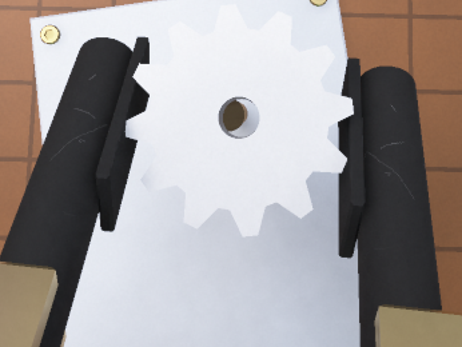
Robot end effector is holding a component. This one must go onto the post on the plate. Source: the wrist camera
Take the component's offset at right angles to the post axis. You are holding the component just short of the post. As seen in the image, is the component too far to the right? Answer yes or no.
Yes
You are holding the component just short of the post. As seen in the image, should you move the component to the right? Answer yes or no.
No
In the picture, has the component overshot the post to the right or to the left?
It has overshot to the right.
